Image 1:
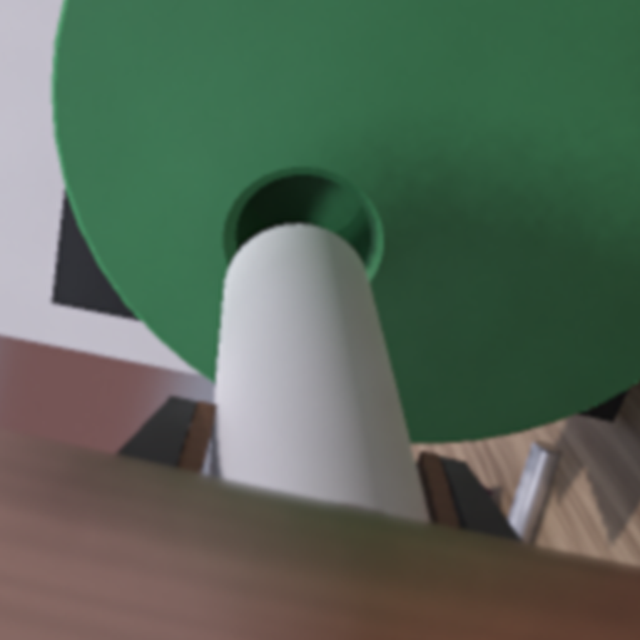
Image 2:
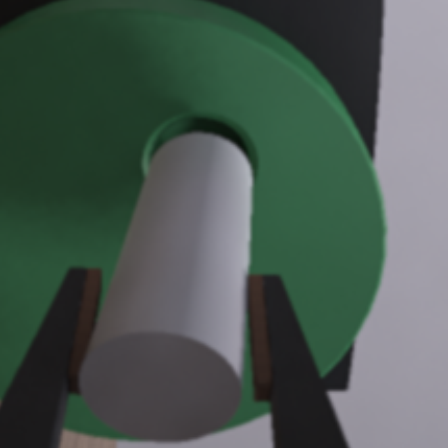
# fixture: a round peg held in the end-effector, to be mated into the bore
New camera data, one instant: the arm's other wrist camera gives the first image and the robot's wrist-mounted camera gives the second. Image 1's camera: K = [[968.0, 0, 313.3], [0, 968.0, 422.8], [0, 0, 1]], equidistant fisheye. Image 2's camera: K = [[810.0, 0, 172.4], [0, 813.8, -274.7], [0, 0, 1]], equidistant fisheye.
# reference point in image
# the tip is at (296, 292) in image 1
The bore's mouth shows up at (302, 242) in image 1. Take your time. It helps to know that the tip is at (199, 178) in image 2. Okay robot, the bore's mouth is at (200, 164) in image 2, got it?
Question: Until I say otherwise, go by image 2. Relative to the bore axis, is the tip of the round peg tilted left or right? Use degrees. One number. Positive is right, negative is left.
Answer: +3
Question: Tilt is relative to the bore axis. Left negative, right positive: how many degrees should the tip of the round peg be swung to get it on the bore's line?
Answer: -3°
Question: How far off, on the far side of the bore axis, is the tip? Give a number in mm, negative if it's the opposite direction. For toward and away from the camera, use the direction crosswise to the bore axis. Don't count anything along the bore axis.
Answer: -2
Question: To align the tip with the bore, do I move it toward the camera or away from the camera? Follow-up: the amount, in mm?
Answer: Away, 2 mm
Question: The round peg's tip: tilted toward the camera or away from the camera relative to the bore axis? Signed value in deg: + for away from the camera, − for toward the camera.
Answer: -5
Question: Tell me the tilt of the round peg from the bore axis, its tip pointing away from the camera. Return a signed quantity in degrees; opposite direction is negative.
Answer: -5
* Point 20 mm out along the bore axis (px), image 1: (298, 303)
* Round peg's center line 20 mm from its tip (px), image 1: (302, 357)
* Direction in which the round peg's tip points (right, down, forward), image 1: [-0.05, -0.51, 0.86]
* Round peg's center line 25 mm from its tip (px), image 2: (188, 242)
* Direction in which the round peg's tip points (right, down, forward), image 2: [0.11, 0.10, 0.99]
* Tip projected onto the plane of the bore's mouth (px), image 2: (201, 156)
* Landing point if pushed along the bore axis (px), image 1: (299, 253)
